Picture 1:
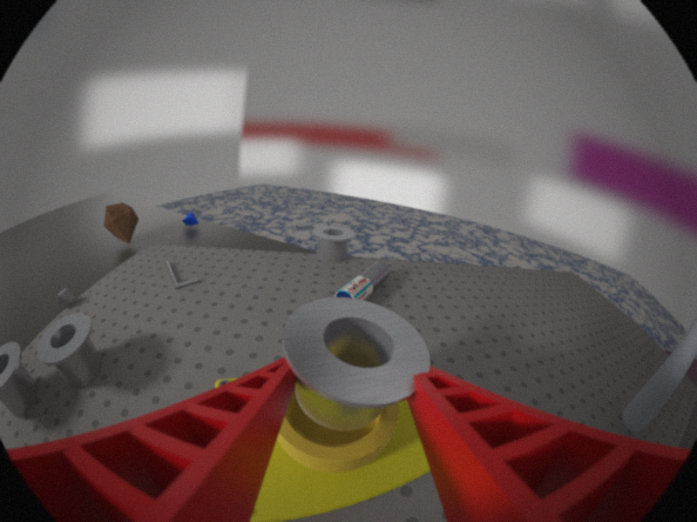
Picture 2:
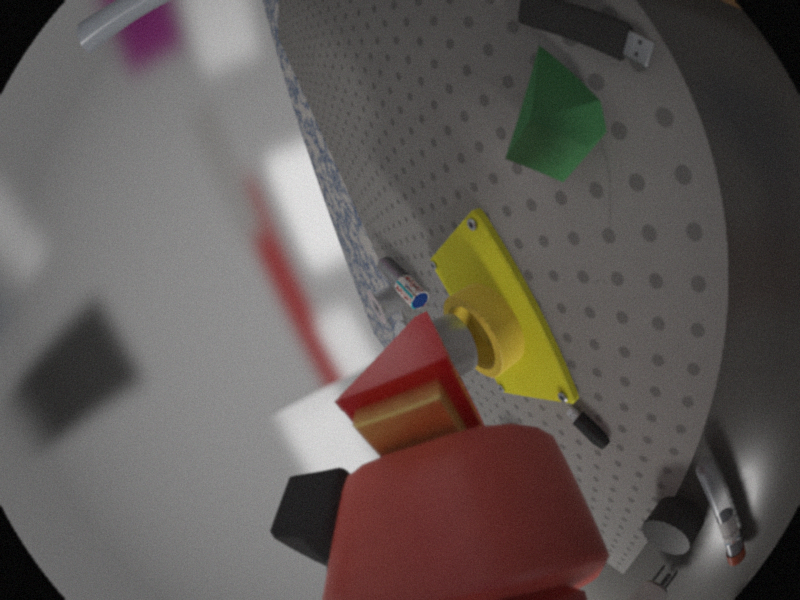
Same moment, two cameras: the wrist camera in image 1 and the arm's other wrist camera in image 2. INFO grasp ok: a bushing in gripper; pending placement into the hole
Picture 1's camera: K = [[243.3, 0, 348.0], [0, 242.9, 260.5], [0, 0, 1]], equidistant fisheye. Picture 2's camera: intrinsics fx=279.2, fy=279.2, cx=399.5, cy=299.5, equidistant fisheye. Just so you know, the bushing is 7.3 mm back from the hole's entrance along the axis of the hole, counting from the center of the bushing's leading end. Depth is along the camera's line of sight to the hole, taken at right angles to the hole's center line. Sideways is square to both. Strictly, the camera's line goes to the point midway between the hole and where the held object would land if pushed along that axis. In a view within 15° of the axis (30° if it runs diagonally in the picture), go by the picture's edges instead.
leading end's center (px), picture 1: [340, 391]
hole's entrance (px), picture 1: [334, 400]
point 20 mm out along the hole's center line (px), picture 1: [338, 370]
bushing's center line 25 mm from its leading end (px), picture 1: [357, 346]
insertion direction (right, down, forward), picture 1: [-0.09, 0.90, 0.42]
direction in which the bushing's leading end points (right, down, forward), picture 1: [-0.22, 0.89, 0.40]
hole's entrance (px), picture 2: [470, 338]
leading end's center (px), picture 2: [459, 342]
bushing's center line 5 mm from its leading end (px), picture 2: [451, 345]
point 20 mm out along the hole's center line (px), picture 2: [441, 357]
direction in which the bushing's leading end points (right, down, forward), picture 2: [0.90, -0.33, 0.28]
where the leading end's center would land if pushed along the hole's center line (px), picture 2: [469, 335]
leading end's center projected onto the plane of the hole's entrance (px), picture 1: [339, 401]

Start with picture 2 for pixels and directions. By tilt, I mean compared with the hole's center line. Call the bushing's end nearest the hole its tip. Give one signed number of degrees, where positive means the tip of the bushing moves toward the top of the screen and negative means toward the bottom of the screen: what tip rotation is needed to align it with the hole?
7

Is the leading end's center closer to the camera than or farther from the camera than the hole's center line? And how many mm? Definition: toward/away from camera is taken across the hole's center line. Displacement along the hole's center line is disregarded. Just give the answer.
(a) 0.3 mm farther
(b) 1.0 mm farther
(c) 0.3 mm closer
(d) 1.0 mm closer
d

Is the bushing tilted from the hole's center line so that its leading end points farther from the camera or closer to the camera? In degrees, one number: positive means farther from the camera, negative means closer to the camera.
4

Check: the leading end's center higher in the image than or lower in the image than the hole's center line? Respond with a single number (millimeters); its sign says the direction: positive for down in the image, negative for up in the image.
-1.5

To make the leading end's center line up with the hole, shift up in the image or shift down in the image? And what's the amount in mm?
down, 1.5 mm
